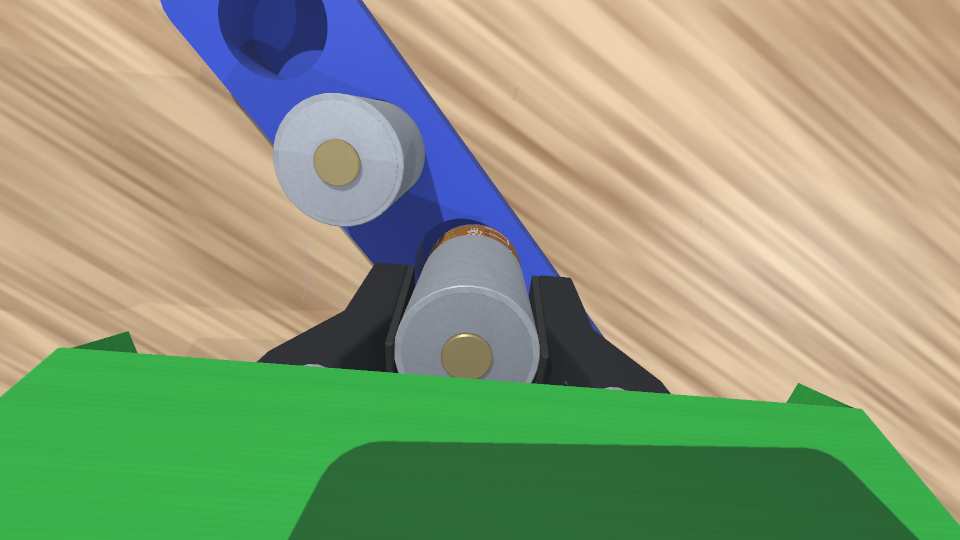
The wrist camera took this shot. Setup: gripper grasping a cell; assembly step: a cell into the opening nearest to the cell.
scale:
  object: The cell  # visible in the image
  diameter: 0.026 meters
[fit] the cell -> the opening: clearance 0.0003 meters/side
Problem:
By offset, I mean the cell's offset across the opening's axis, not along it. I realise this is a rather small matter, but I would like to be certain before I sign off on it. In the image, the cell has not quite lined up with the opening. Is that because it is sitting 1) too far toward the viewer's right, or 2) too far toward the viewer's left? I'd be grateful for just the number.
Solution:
1
